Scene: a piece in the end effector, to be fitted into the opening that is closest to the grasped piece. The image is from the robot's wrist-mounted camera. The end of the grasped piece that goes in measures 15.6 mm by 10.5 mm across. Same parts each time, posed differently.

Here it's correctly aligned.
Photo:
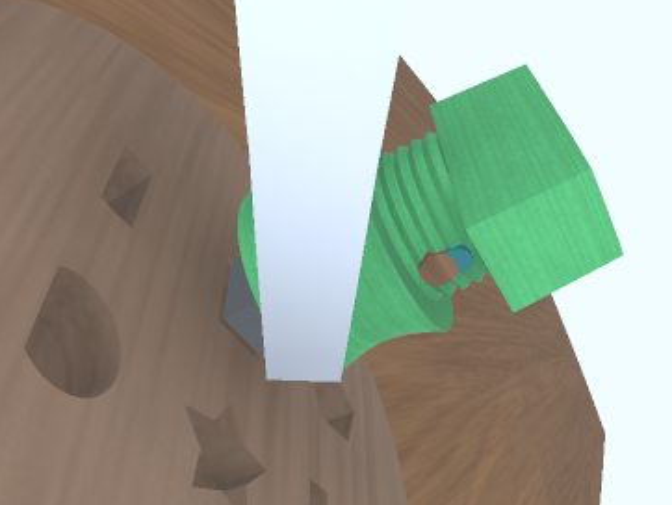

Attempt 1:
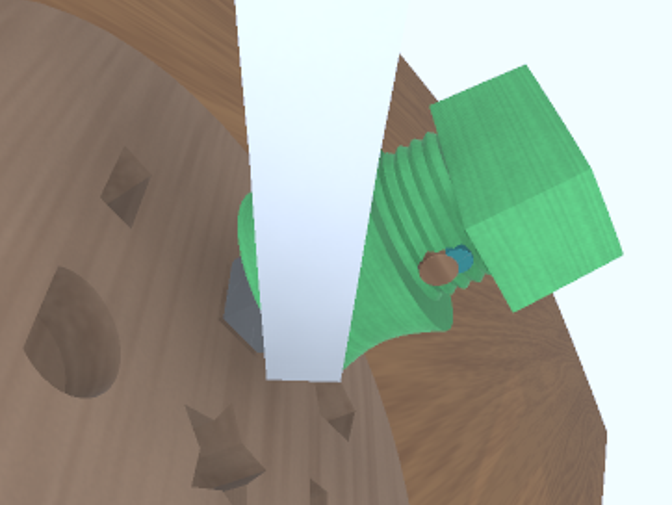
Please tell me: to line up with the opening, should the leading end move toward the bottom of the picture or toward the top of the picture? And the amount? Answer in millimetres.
0.0 mm
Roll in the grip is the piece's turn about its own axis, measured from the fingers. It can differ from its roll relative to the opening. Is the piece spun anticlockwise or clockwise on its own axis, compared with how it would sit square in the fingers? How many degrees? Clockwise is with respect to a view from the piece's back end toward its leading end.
0°
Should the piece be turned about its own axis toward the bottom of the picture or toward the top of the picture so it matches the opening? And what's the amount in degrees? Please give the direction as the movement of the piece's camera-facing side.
0°
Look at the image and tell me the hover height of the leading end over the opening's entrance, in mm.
0.2 mm
